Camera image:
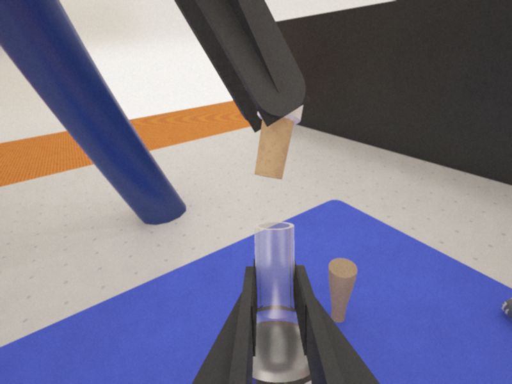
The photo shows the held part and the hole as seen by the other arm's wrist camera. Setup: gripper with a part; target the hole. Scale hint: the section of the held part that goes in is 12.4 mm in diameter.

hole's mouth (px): (274, 225)
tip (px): (268, 176)
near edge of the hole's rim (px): (274, 228)
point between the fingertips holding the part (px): (280, 117)
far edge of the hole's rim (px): (273, 222)
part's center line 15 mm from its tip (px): (274, 140)
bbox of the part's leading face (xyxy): [254, 174, 281, 179]
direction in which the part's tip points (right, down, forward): [-0.17, 0.98, 0.04]
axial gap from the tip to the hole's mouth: 21 mm
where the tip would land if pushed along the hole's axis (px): (269, 227)
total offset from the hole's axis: 4 mm
